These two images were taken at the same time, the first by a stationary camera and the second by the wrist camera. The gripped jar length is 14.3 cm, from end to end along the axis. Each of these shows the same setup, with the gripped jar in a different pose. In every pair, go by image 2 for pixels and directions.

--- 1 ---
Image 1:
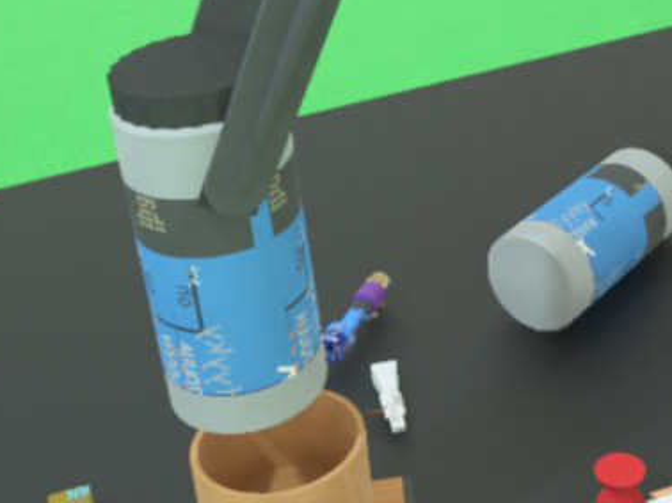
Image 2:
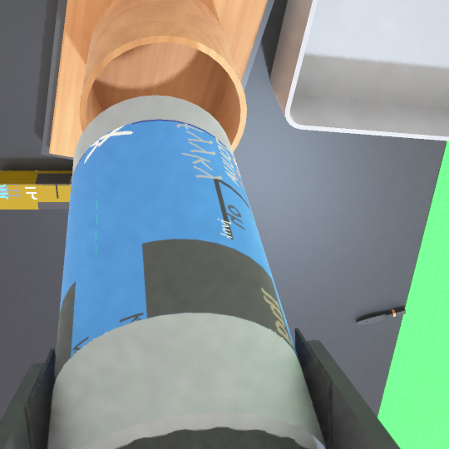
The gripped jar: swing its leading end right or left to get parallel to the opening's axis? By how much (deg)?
right, 2°
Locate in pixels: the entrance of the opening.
(164, 118)
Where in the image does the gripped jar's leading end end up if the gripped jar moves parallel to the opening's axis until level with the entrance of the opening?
(152, 133)
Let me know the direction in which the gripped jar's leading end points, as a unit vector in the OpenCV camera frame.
[-0.11, -0.64, 0.76]
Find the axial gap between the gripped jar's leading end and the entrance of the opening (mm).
25.3 mm

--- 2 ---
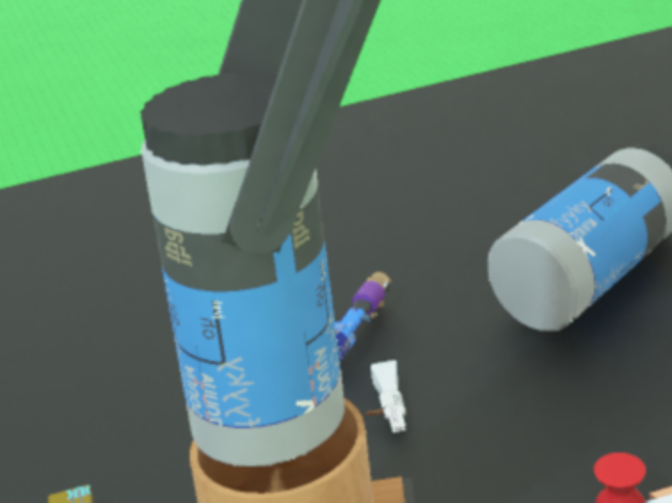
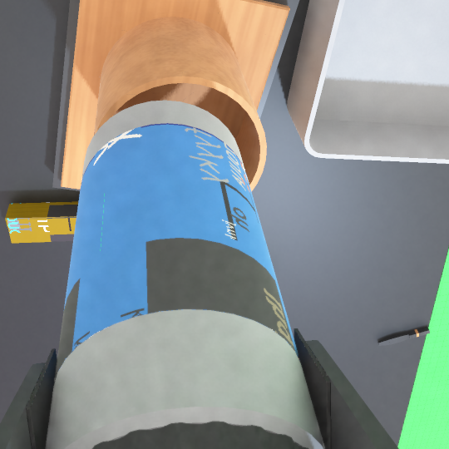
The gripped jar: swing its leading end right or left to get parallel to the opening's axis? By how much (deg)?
0°
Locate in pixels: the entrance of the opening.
(180, 159)
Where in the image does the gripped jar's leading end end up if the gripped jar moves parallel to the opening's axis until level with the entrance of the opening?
(162, 162)
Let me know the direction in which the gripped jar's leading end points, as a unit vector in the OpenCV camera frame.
[-0.08, -0.62, 0.78]
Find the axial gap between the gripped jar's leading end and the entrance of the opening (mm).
5.4 mm
